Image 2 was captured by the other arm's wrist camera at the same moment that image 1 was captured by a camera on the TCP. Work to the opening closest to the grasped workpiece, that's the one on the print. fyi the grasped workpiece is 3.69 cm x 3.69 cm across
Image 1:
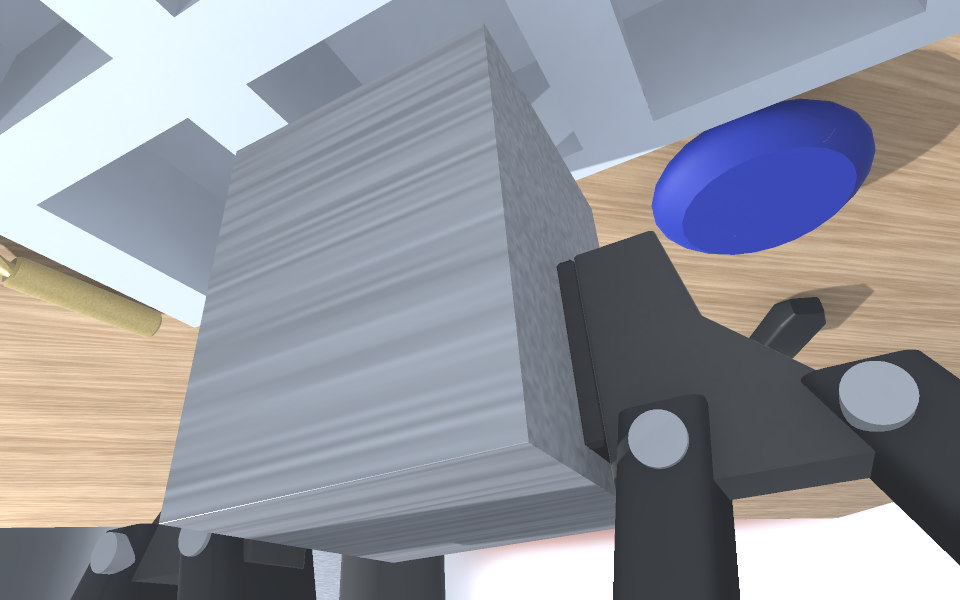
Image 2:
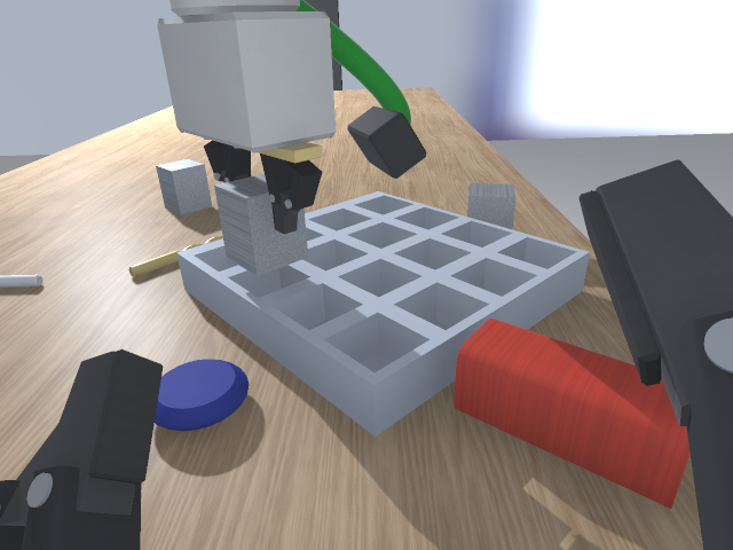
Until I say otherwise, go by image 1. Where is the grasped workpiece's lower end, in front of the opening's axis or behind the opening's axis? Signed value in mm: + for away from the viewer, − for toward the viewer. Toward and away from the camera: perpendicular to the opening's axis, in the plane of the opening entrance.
-0.6

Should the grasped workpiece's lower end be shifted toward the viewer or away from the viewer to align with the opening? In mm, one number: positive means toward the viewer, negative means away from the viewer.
-0.6

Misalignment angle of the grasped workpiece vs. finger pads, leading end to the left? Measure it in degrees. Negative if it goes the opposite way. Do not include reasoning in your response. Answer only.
0

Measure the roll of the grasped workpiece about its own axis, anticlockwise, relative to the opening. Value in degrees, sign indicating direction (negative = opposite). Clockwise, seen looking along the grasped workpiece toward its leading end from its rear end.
0

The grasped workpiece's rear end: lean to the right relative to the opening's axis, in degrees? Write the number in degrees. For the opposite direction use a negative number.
0

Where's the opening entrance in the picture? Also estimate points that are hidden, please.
(428, 119)

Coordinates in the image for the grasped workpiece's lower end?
(429, 182)

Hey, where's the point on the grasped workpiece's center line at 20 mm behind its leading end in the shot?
(432, 300)

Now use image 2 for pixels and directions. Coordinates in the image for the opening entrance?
(269, 277)

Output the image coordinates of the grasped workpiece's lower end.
(267, 257)

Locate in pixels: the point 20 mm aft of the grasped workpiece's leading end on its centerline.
(263, 227)

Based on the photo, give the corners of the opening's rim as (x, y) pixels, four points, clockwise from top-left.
(227, 277), (277, 259), (310, 276), (258, 297)

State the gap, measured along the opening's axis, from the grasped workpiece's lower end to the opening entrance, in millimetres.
13.7

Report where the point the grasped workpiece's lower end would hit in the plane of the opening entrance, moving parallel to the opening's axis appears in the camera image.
(269, 277)

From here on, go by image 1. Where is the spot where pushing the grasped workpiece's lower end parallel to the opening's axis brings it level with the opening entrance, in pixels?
(427, 116)
